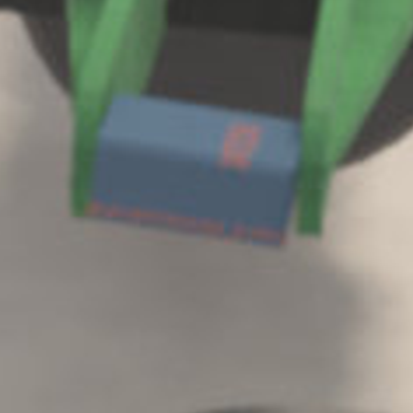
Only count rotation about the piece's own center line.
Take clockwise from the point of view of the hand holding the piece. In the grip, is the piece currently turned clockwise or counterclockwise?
Counterclockwise
